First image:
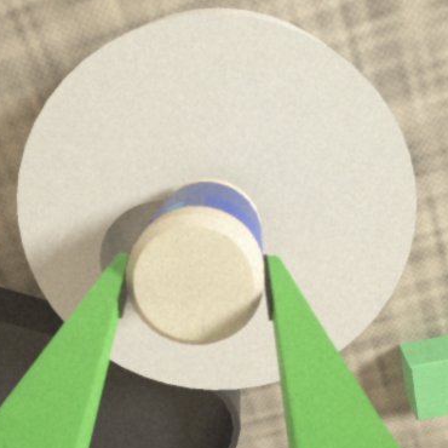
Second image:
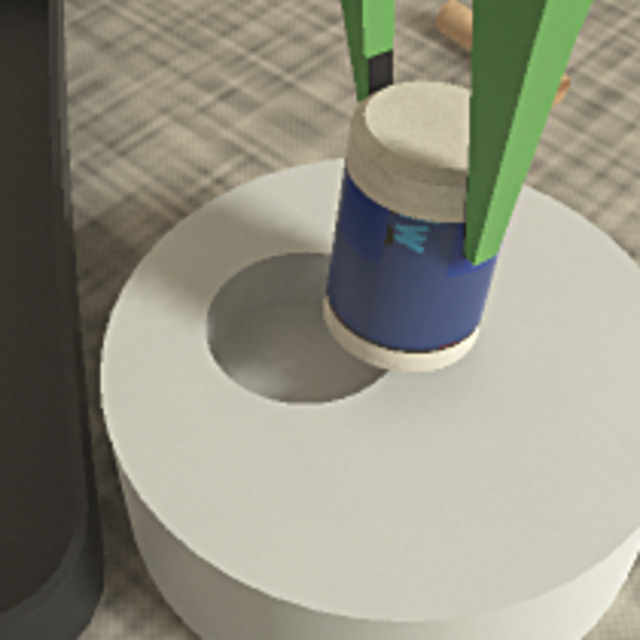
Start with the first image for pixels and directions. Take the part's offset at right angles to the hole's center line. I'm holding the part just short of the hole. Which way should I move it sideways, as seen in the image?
Left.
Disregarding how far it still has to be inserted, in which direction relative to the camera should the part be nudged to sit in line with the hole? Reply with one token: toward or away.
away
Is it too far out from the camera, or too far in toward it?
Too far in toward the camera, 14.9 mm.
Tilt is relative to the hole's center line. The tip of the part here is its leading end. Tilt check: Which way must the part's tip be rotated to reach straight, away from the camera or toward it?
The tip must be rotated 7° toward the camera.
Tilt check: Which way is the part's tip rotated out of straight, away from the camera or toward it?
The tip is rotated 7° away from the camera.
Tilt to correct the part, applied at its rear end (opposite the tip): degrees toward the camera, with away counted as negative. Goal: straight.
-7°
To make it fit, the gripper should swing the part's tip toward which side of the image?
Left
